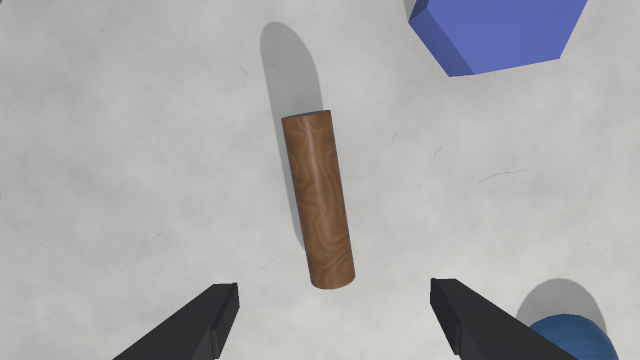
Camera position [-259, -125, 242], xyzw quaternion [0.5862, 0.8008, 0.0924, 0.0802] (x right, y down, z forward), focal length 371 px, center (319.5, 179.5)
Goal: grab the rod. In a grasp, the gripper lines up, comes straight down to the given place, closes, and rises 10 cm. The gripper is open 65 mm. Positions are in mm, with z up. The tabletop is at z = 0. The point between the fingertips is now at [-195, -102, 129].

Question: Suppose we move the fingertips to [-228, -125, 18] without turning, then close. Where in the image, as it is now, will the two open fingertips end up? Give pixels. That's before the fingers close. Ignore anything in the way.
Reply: [258, 139] and [365, 135]

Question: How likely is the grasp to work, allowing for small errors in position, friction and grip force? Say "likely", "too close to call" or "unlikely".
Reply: likely

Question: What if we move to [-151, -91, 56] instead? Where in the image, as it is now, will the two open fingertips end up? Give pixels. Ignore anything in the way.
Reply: [269, 295] and [385, 293]

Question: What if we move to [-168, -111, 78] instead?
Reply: [232, 278] and [365, 275]

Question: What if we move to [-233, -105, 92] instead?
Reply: [275, 166] and [433, 161]

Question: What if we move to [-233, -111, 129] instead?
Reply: [243, 184] and [450, 178]

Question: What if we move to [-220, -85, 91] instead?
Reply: [312, 208] and [466, 203]

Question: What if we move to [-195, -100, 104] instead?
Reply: [259, 262] and [419, 258]
